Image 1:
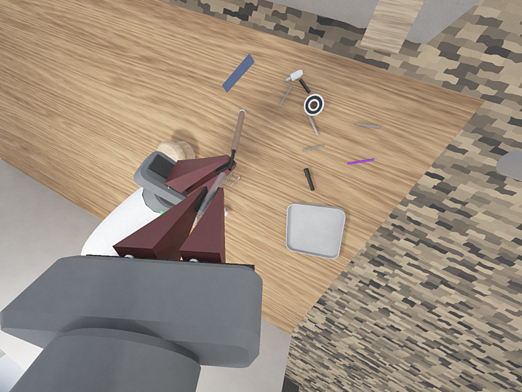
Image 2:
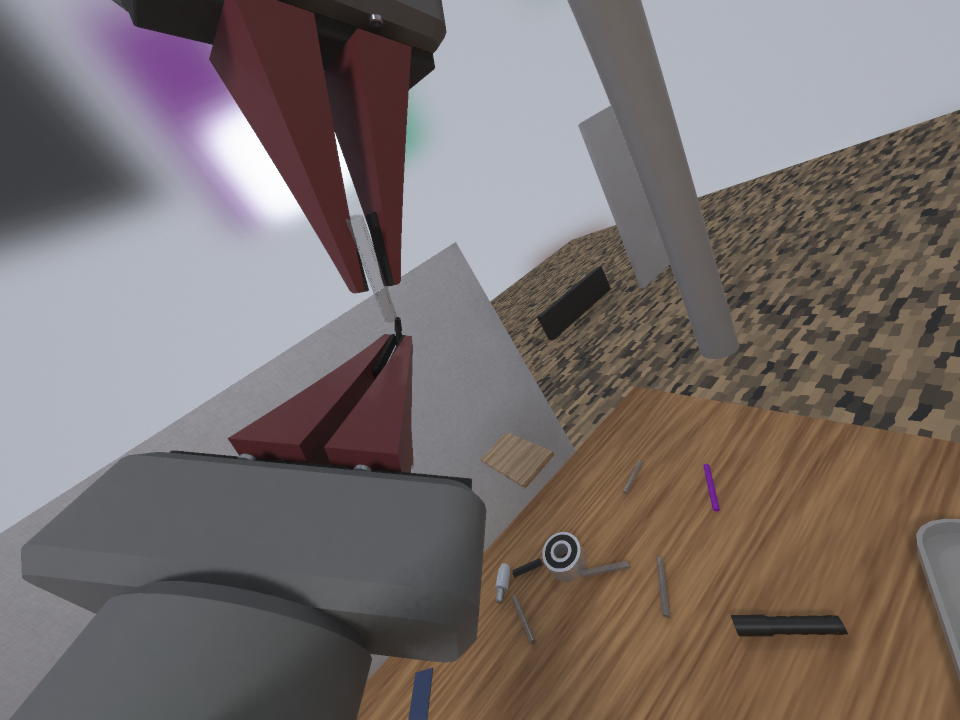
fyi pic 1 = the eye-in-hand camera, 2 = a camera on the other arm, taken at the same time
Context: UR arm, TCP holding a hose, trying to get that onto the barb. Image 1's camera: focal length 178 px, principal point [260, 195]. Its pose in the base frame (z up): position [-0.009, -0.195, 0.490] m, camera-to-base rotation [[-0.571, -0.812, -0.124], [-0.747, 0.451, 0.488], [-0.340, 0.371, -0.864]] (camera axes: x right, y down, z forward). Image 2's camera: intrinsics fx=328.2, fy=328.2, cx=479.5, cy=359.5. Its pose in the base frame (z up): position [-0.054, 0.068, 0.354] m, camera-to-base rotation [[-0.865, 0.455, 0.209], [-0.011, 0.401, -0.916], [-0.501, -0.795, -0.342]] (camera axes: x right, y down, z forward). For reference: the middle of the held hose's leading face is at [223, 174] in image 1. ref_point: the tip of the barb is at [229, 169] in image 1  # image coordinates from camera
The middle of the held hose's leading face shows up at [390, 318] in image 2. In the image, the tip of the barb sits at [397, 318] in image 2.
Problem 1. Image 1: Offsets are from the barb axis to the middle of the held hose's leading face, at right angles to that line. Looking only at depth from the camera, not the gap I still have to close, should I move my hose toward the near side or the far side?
Toward the near side.
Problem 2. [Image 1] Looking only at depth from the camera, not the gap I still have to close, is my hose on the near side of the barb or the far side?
It's on the far side.
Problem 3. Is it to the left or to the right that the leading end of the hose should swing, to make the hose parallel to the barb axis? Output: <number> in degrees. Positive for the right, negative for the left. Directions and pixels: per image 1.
-15
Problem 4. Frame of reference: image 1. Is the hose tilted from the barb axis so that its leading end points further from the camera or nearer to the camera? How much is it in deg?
nearer, 9 deg
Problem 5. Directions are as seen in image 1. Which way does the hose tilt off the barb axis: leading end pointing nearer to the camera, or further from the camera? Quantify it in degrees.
nearer, 9 deg
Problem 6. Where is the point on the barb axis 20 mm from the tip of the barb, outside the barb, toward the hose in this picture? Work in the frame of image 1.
[226, 184]
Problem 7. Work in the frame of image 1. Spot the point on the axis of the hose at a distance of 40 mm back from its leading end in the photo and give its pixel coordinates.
[203, 206]
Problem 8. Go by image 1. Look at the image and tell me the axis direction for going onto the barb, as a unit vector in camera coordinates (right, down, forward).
[0.06, -0.81, 0.59]
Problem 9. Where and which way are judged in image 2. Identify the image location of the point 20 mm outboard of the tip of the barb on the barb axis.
[394, 280]
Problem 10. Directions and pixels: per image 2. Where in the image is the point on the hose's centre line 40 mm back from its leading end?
[362, 240]
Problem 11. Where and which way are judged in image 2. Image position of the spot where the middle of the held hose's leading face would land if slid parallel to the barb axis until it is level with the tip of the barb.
[391, 324]
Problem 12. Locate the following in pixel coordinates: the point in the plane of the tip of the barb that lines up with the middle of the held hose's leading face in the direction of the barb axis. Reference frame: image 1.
[224, 172]
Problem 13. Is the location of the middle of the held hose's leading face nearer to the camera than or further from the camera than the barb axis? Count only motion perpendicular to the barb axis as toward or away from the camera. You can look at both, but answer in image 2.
nearer
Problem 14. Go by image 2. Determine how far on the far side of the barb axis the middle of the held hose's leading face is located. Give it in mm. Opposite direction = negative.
-6.8
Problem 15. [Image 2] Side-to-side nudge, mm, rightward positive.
3.3 mm
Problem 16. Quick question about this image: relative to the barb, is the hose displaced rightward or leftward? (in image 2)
It's displaced leftward.
